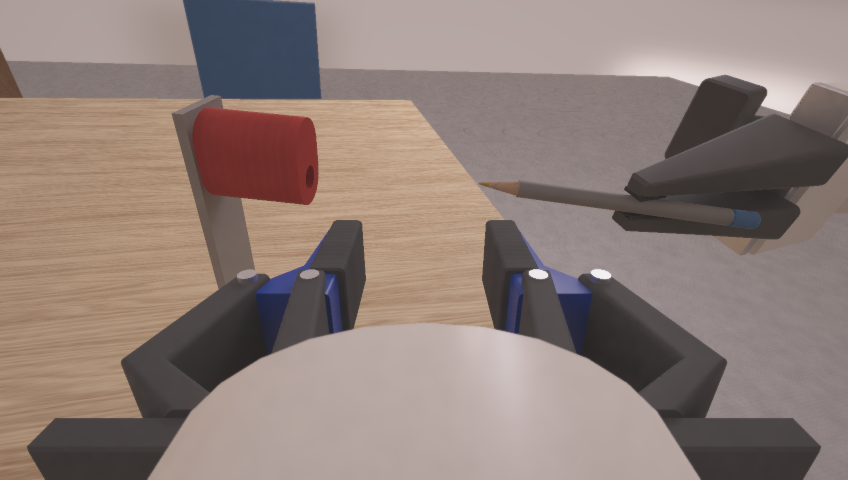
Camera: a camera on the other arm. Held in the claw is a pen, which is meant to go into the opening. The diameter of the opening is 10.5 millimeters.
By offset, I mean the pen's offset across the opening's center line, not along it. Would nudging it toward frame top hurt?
Yes
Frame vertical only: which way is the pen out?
Toward the top
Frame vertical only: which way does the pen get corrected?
Toward the bottom
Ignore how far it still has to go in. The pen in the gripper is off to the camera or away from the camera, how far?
Away from the camera, 3.7 mm.
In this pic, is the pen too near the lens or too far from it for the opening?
Too far
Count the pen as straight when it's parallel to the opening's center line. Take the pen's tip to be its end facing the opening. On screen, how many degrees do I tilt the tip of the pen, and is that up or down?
2°, down
